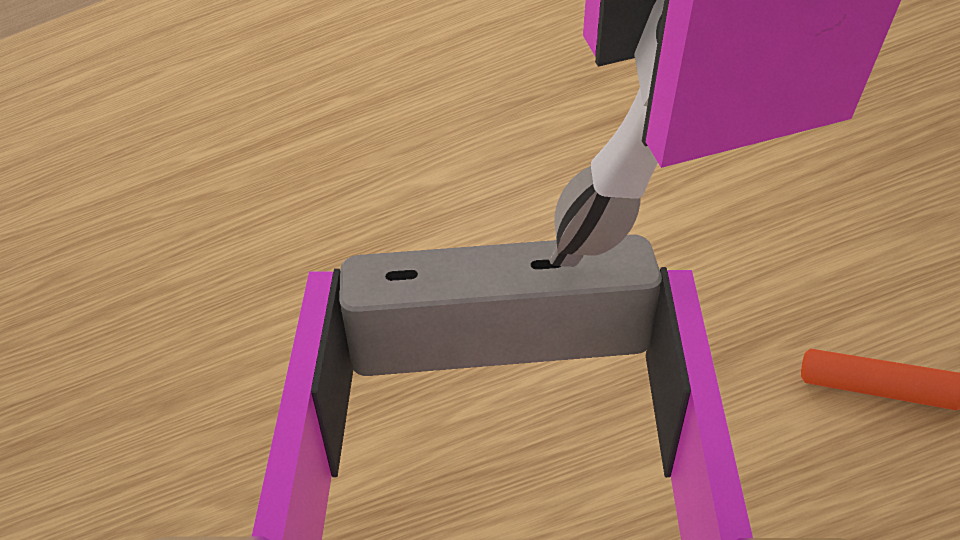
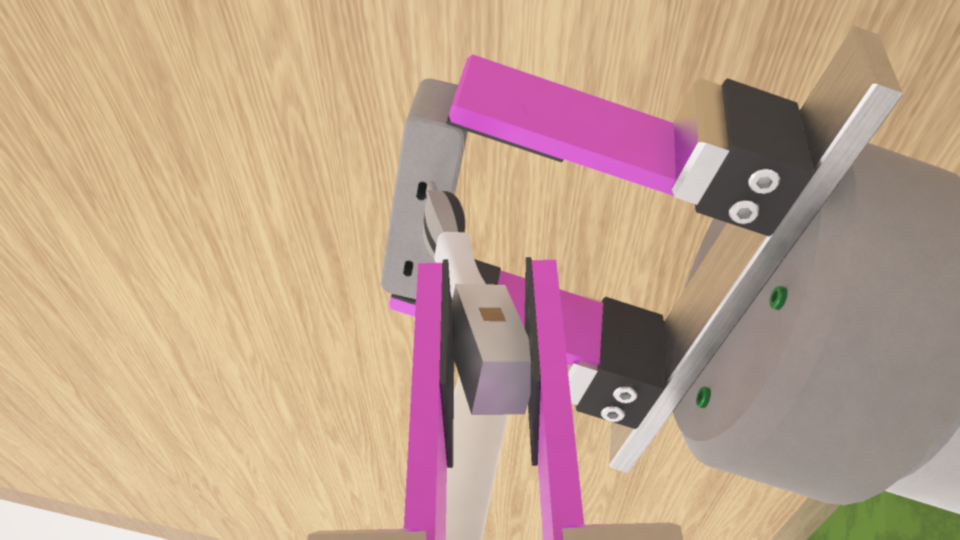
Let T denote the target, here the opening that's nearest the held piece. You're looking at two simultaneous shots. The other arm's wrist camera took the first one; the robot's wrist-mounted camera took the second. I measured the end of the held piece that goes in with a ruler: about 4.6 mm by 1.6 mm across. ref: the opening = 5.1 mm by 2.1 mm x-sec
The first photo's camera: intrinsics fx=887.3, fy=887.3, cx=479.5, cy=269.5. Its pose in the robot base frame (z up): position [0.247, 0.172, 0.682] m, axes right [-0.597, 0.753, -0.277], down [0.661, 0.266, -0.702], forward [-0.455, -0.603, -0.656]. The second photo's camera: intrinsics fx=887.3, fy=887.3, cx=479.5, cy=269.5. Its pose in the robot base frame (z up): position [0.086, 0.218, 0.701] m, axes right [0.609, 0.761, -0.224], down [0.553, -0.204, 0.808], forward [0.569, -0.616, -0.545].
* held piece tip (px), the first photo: [563, 261]
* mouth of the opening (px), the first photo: [546, 264]
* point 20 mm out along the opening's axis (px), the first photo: [551, 162]
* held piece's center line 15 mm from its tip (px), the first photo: [595, 211]
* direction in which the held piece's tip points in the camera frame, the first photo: [-0.22, 0.46, 0.86]
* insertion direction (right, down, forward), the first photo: [0.02, 0.71, 0.70]
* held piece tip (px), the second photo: [430, 190]
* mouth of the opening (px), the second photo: [422, 191]
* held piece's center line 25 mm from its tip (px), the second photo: [453, 252]
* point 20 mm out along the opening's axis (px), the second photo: [403, 251]
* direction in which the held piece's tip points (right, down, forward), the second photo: [-0.22, -0.53, 0.82]
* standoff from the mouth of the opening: 0.002 m
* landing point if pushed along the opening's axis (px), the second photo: [431, 184]
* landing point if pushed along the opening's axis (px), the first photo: [562, 271]
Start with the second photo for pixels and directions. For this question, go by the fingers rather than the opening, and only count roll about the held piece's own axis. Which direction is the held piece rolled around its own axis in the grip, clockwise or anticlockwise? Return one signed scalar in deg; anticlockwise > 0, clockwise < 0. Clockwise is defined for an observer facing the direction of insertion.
-12
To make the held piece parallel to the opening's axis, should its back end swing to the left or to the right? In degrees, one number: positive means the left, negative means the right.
17
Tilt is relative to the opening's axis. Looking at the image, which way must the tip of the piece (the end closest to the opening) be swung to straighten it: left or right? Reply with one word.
right
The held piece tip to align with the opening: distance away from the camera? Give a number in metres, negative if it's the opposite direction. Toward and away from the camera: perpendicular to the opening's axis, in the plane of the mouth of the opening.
0.002
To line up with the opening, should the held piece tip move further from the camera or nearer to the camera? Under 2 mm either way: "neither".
further
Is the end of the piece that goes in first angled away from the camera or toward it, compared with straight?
away
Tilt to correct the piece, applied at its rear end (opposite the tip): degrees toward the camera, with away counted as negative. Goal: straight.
-14°
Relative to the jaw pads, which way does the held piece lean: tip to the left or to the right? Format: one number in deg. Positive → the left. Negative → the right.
12
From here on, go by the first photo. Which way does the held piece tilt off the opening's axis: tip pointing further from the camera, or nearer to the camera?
further
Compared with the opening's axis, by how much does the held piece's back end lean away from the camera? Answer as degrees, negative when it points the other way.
-16
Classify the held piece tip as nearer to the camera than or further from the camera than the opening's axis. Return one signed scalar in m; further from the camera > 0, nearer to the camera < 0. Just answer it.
-0.001
